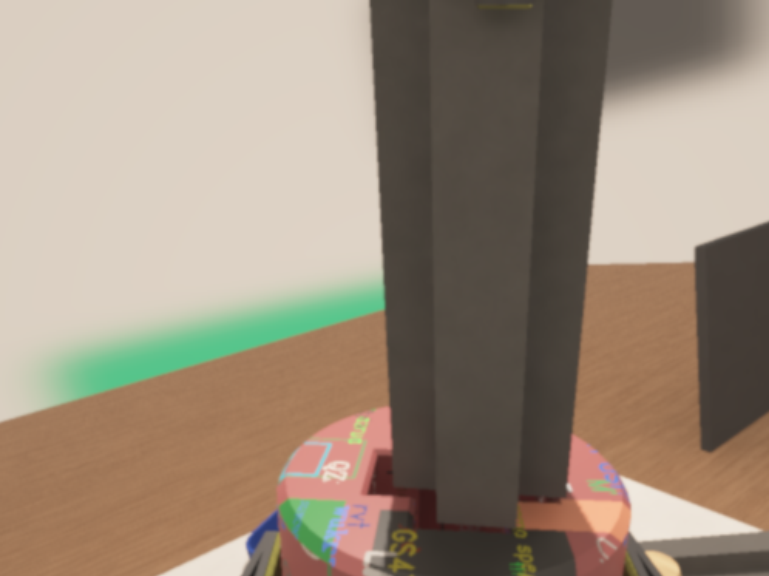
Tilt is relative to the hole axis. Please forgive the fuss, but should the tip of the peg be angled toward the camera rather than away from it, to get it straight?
Yes
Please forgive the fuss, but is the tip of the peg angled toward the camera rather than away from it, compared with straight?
No
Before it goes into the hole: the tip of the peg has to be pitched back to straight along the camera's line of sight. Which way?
Toward the lens
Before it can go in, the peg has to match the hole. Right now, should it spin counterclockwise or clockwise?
counterclockwise
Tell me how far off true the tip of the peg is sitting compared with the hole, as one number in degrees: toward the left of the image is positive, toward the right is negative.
-2°
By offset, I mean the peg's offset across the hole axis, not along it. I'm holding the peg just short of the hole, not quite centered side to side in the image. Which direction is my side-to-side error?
Rightward.
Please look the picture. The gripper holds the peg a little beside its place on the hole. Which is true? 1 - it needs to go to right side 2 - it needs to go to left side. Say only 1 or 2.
2
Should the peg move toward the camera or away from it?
away
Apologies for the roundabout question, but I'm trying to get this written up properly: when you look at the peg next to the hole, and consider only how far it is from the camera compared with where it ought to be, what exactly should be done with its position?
Move it farther from the camera
